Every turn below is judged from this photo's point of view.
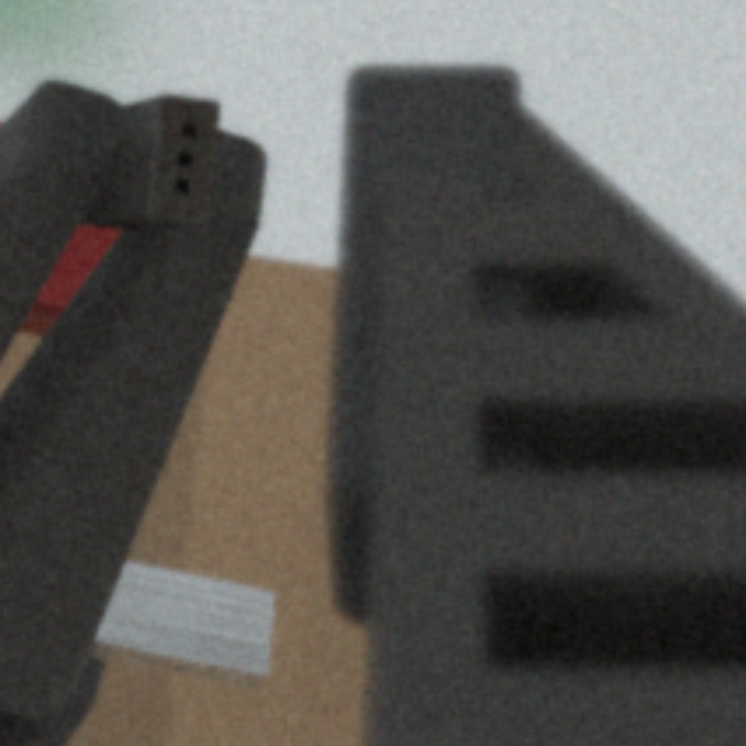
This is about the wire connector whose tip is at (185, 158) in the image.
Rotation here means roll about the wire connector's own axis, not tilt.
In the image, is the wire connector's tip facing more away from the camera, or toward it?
Toward

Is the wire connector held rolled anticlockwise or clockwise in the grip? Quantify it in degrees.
9.2 degrees anticlockwise

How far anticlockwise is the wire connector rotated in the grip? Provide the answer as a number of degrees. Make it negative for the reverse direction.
+9.2
